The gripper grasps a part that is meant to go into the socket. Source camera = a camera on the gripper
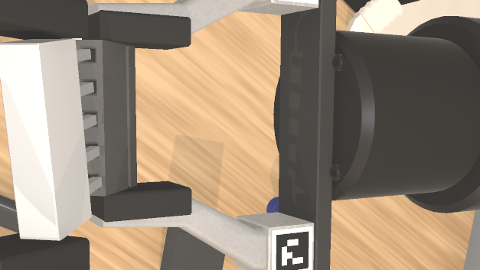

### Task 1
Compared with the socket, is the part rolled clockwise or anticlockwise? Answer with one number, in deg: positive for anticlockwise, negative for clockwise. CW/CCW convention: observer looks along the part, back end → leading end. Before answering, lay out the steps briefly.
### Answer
Across its leading end, its midline runs from (85, 48) to (97, 185)
Matched to the socket, that would run from (85, 48) to (97, 185)
So it's rolled about 0°
Final answer: 0
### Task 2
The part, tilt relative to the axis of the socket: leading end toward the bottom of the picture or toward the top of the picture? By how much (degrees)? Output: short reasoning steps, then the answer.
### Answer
Leading end at (91, 119)
30 mm back along its center line: (31, 145)
If it were straight, that would be at (27, 123)
The difference has a component of 21.6 px toward the bottom of the picture
At about 4.92 px/mm, that's 21.6 / 4.92 = 4.4 mm
Its back end leans asin(4.4 / 30) = 8° that way, so its leading end points toward the top of the picture
Final answer: Up, 8°
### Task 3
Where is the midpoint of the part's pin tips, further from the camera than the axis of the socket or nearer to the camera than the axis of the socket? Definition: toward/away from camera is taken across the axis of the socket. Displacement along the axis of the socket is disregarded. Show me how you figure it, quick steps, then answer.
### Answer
Leading end at (91, 119), socket at (89, 118)
Gap along the axis ≈ 3.5 mm
Pushed straight in, it lands at (97, 118)
Its miss has a component of 7.8 px nearer to the camera
Scale that way ≈ 3.71 px/mm
Offset = 7.8 / 3.71 = 2.1 mm
Final answer: Nearer
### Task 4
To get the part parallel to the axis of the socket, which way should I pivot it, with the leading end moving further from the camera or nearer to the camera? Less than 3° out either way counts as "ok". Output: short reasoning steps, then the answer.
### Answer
If it were straight, the part would be seen about 25° from end-on
It's seen about 26° from end-on
Its back end leans 26 - 25 = 1° further from the camera, so its leading end points nearer to the camera
Final answer: ok
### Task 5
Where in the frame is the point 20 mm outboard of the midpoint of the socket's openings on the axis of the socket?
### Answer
(51, 121)
